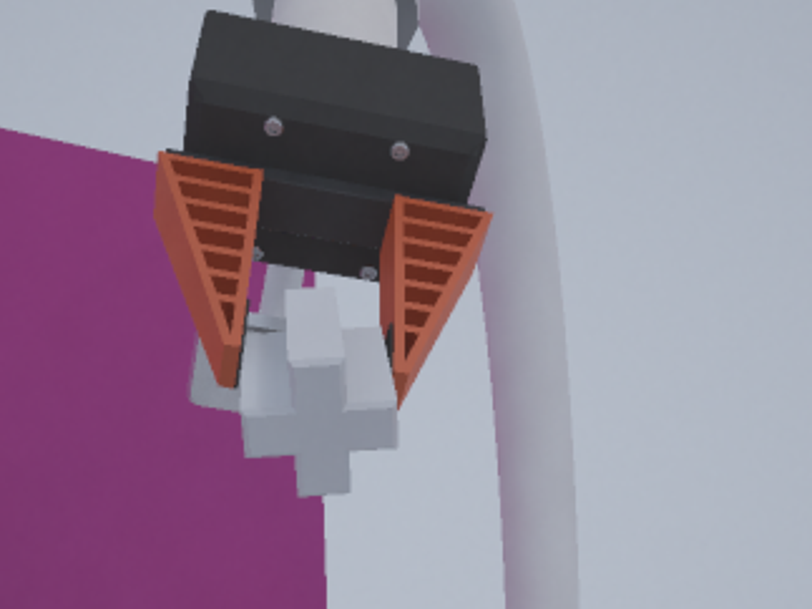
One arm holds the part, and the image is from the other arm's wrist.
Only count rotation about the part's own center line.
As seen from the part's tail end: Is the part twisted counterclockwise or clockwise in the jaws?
Clockwise
